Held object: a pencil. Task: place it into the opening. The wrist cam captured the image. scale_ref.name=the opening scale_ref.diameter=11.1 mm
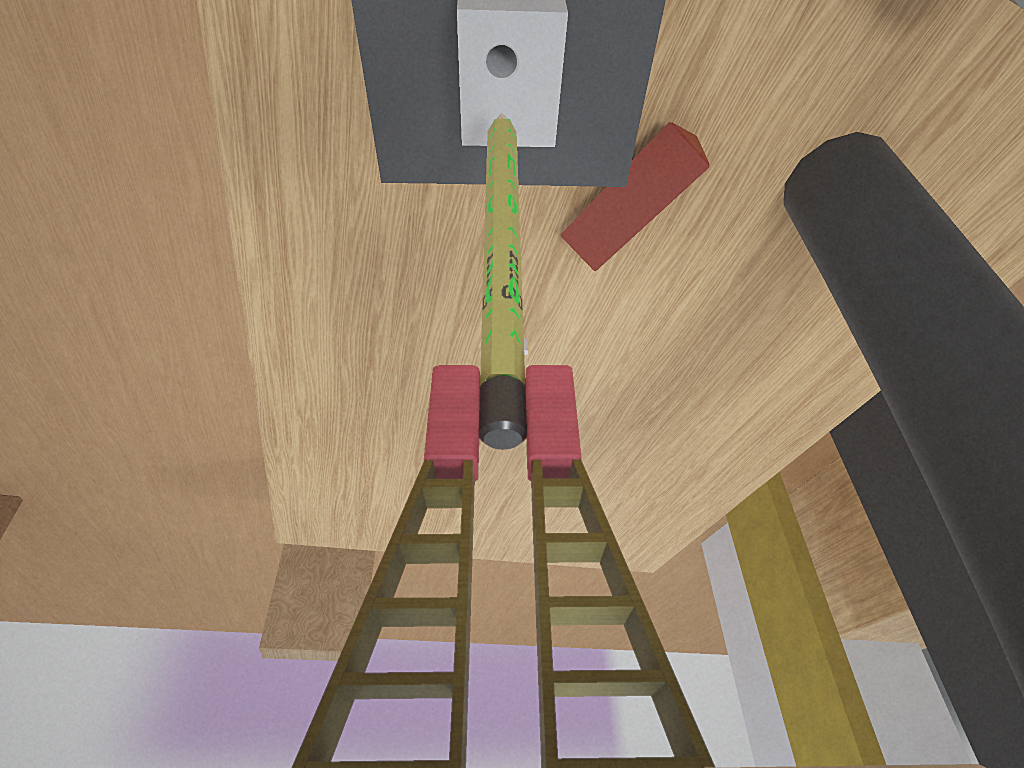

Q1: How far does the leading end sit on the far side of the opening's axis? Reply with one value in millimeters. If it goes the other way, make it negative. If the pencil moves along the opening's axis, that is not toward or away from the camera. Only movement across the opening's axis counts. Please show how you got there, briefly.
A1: Leading end at (502, 114), opening at (501, 62)
Gap along the axis ≈ 31.2 mm
Pushed straight in, it lands at (501, 72)
Its miss has a component of 10.0 px away from the camera
Scale that way ≈ 2.97 px/mm
Offset = 10.0 / 2.97 = 3.4 mm
=> 3.4
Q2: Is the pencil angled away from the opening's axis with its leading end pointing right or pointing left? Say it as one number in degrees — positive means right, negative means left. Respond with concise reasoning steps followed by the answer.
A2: Leading end at (502, 114)
50 mm back along its center line: (502, 203)
If it were straight, that would be at (504, 202)
The difference has a component of 1.8 px left
At about 3.7 px/mm, that's 1.8 / 3.7 = 0.5 mm
Its tail end leans asin(0.5 / 50) = 1° that way, so its leading end points right
=> 1
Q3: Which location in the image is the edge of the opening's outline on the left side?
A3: (486, 63)
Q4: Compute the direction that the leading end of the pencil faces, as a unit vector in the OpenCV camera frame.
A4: [-0.01, -0.78, 0.63]
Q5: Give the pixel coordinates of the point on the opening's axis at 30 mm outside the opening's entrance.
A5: (502, 102)
